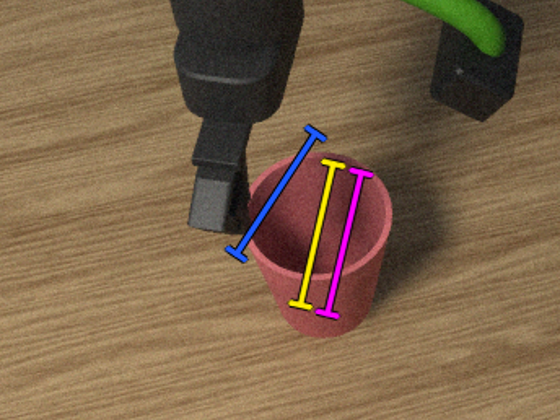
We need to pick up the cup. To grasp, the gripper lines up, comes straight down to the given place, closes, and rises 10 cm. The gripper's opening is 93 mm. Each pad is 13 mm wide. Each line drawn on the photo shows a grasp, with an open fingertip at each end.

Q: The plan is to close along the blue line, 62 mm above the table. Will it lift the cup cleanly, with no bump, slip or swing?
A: No
